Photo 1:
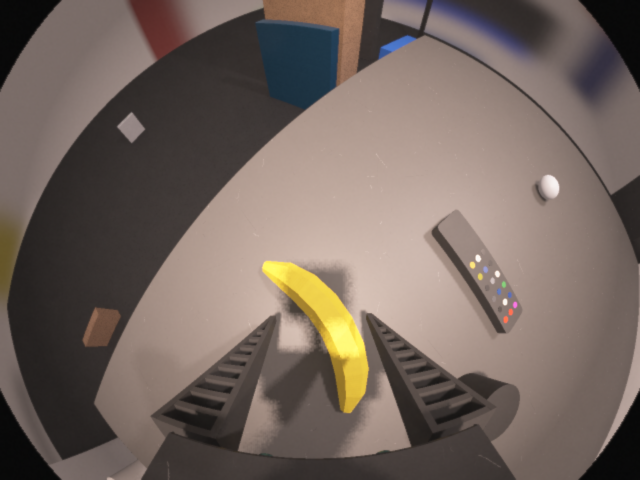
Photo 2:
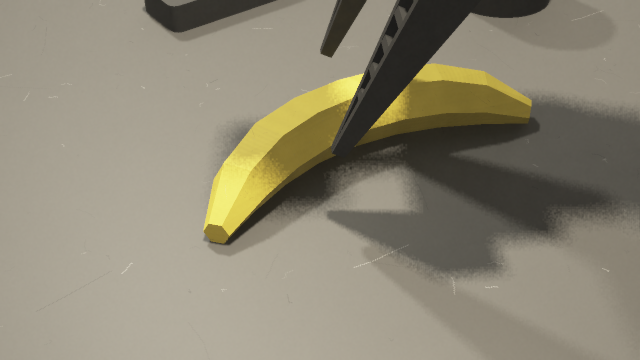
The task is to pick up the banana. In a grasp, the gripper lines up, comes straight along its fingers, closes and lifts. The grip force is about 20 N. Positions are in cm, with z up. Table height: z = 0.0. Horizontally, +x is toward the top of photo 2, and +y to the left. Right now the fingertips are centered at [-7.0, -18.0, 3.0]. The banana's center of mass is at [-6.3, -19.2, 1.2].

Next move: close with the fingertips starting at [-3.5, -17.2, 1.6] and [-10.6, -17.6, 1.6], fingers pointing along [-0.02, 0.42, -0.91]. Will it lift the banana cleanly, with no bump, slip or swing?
No
